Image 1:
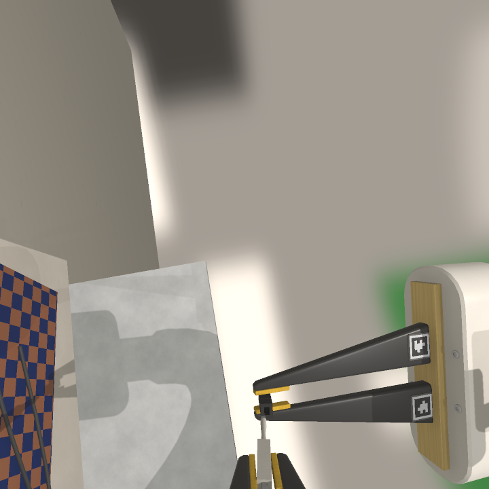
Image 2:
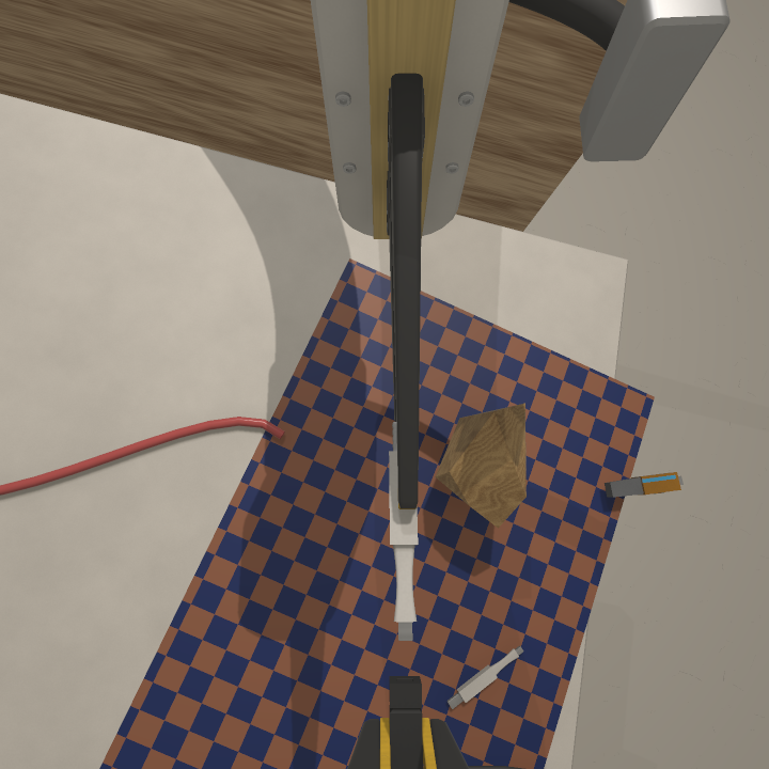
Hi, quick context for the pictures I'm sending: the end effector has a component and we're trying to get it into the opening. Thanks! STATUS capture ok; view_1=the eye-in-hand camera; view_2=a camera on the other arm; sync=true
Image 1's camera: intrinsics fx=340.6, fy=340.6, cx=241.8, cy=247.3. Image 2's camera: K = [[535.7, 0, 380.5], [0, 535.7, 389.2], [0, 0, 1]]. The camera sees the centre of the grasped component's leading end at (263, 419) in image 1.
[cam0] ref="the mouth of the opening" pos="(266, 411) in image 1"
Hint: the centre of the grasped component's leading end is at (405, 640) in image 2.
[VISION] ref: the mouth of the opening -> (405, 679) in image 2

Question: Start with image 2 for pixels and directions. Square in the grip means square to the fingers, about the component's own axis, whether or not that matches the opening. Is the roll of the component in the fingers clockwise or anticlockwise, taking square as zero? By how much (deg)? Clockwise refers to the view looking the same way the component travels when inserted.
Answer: Unclear from this view: probably between 21.0 degrees clockwise and 13.0 degrees anticlockwise. A closer look or another angle would help.

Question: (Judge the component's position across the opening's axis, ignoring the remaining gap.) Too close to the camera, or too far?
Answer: Too far.

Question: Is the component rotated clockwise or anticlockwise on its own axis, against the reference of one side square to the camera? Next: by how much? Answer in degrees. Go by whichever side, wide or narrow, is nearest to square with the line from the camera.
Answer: Unclear from this view: probably between 30.0 degrees clockwise and 6.0 degrees anticlockwise. A closer look or another angle would help.

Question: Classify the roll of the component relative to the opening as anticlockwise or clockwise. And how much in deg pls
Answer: Hard to tell from this view: somewhere between 13.0 degrees clockwise and 21.0 degrees anticlockwise. A closer look or another angle would help.

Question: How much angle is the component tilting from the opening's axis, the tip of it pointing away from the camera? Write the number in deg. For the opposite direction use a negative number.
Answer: -3.9

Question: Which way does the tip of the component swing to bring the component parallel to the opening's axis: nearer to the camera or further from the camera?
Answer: further
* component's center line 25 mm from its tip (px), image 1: (263, 448)
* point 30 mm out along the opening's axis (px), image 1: (272, 442)
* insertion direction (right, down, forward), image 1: [-0.01, 0.00, 1.00]
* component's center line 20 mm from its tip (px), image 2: (404, 562)
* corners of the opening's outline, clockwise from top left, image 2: (396, 678), (413, 678), (413, 681), (397, 681)
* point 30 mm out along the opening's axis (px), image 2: (403, 559)
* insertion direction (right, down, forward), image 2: [0.00, 0.97, -0.24]
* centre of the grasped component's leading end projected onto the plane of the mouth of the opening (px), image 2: (405, 677)
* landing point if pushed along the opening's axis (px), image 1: (262, 410)
